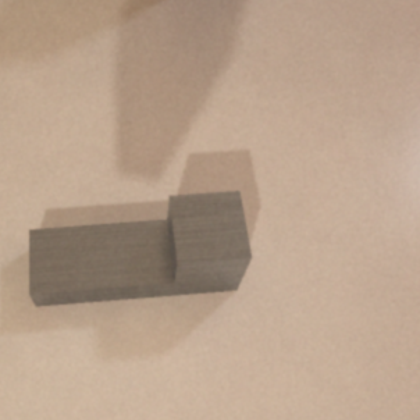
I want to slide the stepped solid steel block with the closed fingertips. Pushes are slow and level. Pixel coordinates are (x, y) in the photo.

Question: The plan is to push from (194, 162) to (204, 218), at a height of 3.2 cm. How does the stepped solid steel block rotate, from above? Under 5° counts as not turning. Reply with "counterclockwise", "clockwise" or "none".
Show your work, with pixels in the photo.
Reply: In the photo, it goes mostly down.
The center of mass is at (154, 253). Projected to the push's height, it's at (155, 238).
The push's line passes right of the center of mass.
Pushing down, right of the center of mass, turns it clockwise.
Answer: clockwise
